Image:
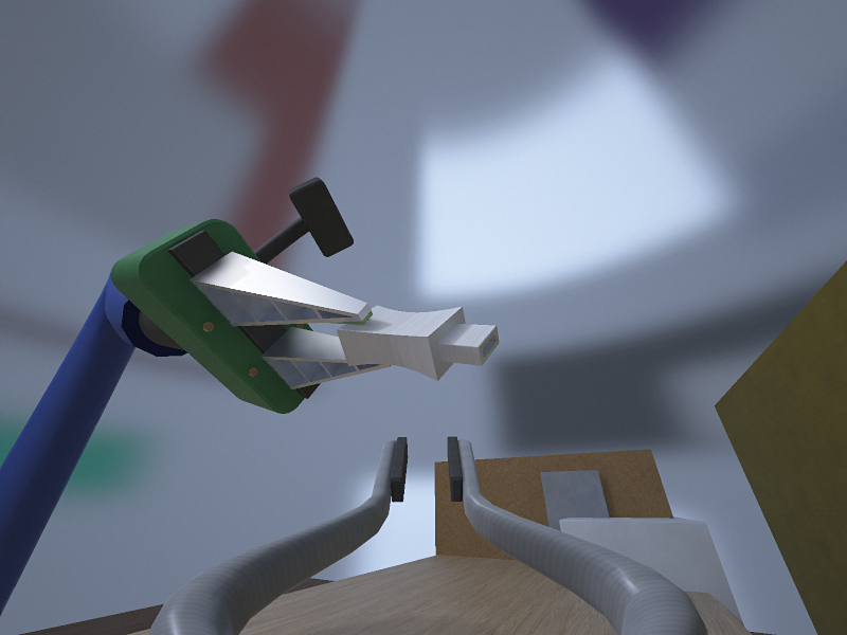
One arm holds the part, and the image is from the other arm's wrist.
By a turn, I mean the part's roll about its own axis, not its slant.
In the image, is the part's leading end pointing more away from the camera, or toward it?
toward

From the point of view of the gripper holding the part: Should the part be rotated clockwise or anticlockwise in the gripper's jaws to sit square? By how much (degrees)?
17.2° clockwise

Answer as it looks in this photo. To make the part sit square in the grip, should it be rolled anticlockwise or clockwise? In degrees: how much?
17.2° anticlockwise

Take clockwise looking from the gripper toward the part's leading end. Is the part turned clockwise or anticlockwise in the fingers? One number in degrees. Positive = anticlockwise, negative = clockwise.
17.2

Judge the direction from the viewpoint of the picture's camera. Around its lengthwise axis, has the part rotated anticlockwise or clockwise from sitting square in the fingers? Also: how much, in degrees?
17.2° clockwise
